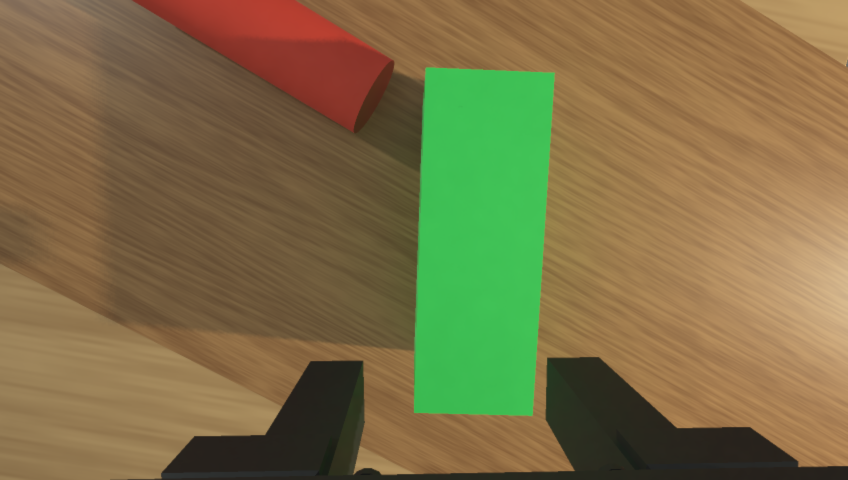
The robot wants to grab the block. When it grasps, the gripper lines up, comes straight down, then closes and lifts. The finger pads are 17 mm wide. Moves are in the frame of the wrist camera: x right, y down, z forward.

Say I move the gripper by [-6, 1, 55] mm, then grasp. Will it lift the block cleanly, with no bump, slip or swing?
No
